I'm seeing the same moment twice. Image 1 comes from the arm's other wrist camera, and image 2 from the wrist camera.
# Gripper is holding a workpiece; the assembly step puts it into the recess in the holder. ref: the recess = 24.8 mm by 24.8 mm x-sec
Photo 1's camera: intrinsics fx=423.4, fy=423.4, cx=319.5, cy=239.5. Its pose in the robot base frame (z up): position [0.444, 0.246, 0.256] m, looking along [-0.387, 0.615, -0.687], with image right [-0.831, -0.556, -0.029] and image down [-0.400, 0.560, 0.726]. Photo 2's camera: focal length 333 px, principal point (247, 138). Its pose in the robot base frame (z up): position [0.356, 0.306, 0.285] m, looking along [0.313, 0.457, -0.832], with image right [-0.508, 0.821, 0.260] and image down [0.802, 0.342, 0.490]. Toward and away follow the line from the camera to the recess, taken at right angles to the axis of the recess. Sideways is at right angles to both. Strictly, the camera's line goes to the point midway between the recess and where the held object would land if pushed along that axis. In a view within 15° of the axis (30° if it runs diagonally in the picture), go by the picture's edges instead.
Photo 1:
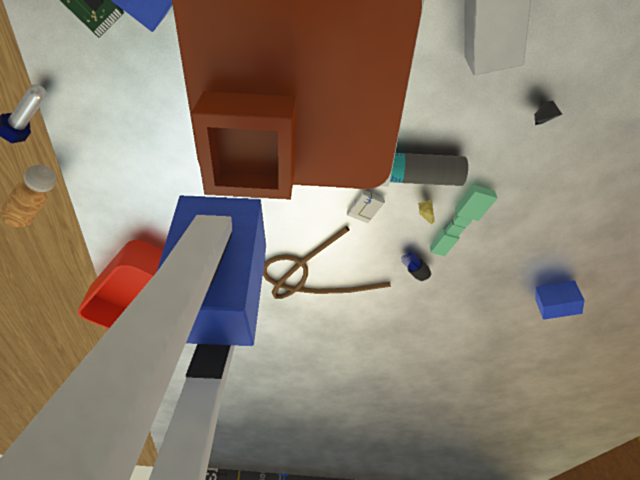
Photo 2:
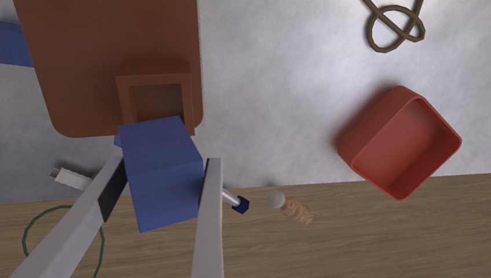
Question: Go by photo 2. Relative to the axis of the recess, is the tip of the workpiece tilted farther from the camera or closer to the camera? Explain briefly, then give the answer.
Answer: Tip at (152, 145)
30 mm back along its center line: (167, 188)
If it were straight, that would be at (146, 192)
The difference has a component of 4.1 px closer to the camera
At about 2.4 px/mm, that's 4.1 / 2.4 = 1.7 mm
Its tail end leans asin(1.7 / 30) = 3° that way, so its tip points farther from the camera
So: farther

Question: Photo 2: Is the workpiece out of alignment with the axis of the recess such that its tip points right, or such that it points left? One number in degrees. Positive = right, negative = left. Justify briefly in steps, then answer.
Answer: Tip at (152, 145)
30 mm back along its center line: (167, 188)
If it were straight, that would be at (146, 192)
The difference has a component of 20.4 px right
At about 3.12 px/mm, that's 20.4 / 3.12 = 6.5 mm
Its tail end leans asin(6.5 / 30) = 13° that way, so its tip points left
So: -13
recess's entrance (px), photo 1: (244, 160)
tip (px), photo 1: (226, 220)
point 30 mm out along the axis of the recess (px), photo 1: (229, 209)
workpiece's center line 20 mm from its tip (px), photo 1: (215, 277)
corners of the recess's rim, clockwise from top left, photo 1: (206, 127), (277, 131), (278, 189), (214, 186)
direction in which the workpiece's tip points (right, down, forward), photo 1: [0.03, -0.81, 0.58]
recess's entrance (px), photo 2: (157, 108)
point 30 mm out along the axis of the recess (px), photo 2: (153, 138)
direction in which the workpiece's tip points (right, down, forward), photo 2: [-0.39, -0.46, 0.80]
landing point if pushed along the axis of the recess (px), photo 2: (157, 108)
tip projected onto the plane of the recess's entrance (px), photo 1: (244, 160)
